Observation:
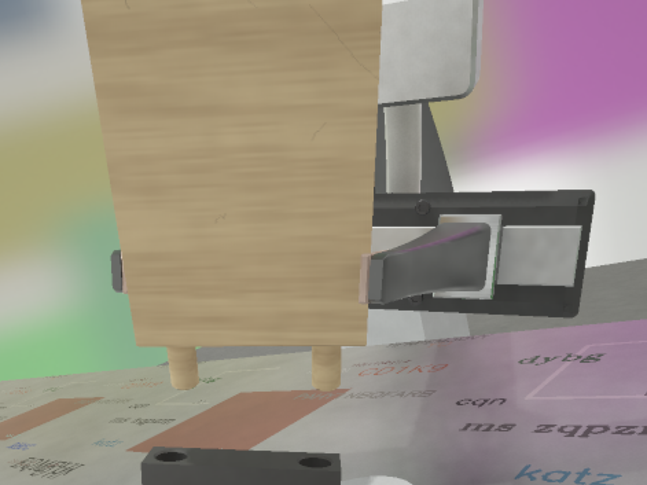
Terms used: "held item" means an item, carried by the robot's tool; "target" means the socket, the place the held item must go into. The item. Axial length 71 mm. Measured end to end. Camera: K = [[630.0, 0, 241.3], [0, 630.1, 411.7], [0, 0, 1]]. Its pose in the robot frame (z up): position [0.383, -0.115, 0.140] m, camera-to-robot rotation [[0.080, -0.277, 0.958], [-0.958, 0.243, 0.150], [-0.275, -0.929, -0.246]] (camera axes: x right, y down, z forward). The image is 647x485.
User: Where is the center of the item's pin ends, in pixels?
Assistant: (254, 385)
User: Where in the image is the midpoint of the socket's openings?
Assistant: (242, 458)
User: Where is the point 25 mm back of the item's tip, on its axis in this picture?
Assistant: (248, 267)
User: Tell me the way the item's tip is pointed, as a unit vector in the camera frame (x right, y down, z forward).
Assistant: [0.06, 0.85, 0.52]
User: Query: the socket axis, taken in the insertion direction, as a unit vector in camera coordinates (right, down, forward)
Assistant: [0.00, 0.96, 0.28]
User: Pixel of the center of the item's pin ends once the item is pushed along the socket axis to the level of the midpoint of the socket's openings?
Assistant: (254, 446)
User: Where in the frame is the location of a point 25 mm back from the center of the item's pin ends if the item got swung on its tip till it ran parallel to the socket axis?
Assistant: (255, 261)
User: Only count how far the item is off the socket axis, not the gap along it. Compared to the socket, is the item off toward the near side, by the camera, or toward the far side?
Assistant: Toward the far side, 7.1 mm.
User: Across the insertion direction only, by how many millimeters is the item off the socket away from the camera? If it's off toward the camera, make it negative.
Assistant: +7.1 mm
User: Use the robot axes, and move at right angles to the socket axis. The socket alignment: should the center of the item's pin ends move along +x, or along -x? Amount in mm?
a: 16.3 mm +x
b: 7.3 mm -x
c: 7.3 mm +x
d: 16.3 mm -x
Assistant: b
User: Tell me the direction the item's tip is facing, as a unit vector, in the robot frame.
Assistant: [0.26, 0.23, -0.94]
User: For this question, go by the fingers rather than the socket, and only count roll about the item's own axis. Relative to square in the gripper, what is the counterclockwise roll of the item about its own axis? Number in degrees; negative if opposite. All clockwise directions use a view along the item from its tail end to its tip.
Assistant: 14.5
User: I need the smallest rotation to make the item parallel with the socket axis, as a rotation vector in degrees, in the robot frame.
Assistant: [2, 15, 4]
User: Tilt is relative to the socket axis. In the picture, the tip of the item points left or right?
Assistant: right
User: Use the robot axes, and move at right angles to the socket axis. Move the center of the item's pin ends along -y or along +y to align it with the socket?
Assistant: +y
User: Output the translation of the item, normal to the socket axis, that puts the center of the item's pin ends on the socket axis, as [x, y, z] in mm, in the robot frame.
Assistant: [-7.3, 2.0, 0.6]
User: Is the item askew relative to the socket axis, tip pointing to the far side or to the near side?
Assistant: Far side
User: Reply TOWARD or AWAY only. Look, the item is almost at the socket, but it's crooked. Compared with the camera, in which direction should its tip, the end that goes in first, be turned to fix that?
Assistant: TOWARD
